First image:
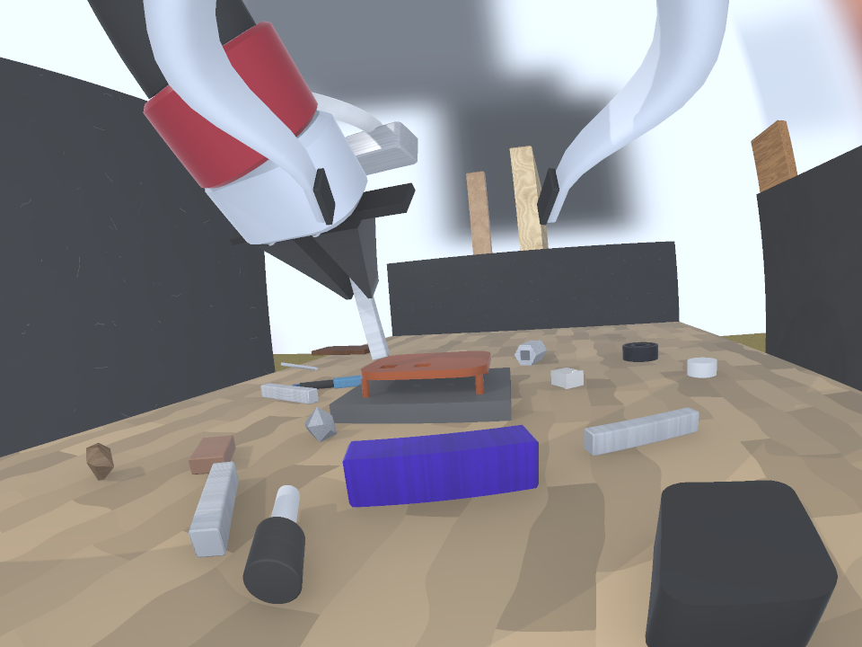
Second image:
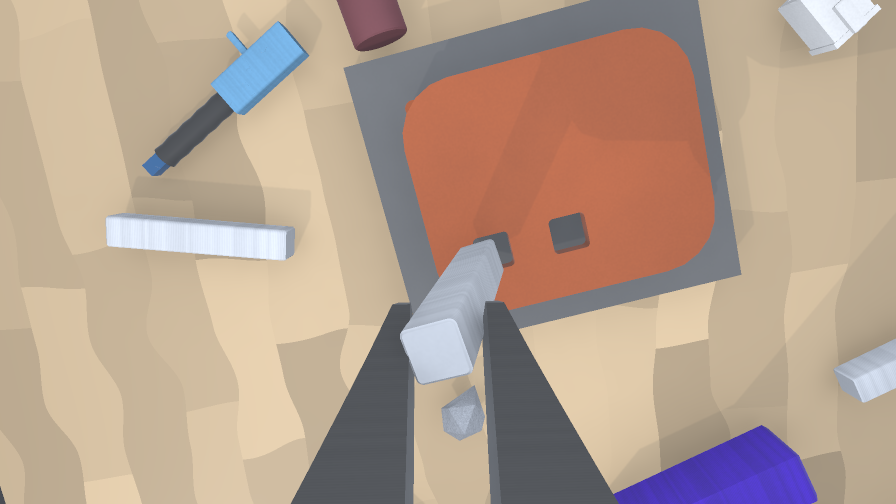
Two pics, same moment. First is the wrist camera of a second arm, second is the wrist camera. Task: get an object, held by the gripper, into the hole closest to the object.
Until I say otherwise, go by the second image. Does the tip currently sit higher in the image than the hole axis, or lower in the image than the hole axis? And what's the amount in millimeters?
lower, 1 mm

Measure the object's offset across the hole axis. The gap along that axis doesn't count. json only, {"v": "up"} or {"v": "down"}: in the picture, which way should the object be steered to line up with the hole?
{"v": "up"}

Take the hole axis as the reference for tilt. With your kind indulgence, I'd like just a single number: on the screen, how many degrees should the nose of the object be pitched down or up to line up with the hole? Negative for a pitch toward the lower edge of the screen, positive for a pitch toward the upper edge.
-3.2°

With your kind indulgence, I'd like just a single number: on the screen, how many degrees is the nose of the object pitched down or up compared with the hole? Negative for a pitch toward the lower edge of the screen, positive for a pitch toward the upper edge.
+3.2°

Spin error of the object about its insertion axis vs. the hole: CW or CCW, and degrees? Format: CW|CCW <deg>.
CCW 4.9

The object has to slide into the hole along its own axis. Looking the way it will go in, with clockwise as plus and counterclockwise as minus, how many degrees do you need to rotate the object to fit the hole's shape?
+4.9°

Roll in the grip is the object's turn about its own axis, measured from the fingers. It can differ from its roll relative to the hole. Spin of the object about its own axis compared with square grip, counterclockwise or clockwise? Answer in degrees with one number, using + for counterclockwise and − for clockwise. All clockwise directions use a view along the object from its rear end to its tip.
+18.7
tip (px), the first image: (381, 357)
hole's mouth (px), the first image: (388, 366)
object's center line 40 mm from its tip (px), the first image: (365, 301)
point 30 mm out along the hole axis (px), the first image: (384, 322)
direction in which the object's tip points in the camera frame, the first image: [0.27, 0.96, 0.04]
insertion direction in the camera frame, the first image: [0.08, 0.99, 0.07]
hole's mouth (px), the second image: (493, 252)
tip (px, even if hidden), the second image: (481, 260)
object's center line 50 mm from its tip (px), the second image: (448, 326)
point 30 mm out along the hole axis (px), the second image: (504, 276)
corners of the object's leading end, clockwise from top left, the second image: (460, 249), (491, 240), (502, 270), (471, 279)
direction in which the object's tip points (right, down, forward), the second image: [0.19, -0.23, 0.95]
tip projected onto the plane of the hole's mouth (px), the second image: (480, 255)
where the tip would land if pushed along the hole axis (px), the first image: (382, 366)
